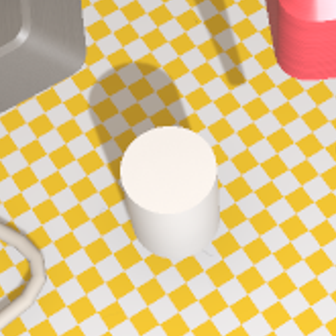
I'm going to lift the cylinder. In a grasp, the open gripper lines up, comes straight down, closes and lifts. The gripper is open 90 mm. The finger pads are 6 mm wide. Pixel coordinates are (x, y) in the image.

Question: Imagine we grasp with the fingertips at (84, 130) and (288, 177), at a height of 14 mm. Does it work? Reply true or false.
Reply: false
